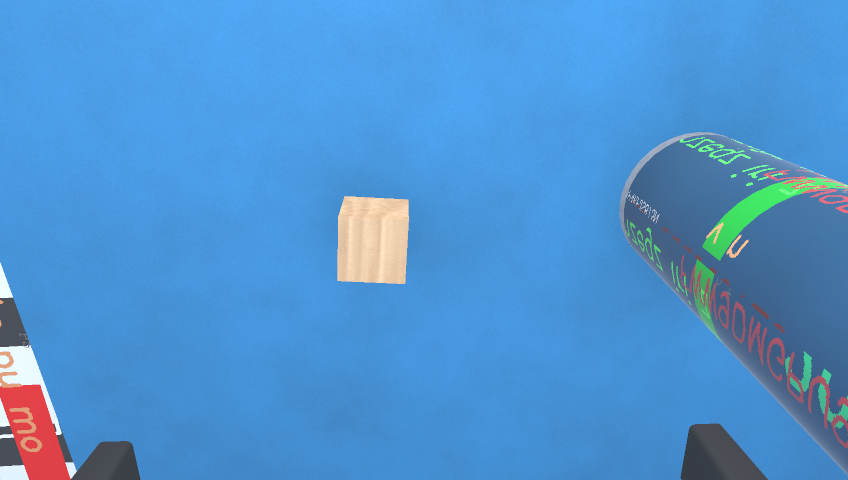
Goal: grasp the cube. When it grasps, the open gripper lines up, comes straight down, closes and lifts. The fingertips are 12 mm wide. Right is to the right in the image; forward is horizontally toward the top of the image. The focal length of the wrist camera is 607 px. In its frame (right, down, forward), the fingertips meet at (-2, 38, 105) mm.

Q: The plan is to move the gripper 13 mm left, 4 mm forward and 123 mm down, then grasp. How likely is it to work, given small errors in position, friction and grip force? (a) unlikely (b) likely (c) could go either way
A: b

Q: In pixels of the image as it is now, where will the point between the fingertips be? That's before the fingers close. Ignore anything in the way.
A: (371, 212)

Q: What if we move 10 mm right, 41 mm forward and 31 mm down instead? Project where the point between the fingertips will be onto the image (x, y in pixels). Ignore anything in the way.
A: (461, 181)

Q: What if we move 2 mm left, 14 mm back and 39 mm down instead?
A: (404, 394)

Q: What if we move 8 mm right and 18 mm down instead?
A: (452, 396)

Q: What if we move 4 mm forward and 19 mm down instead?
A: (412, 378)

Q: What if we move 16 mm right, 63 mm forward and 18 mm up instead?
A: (564, 106)
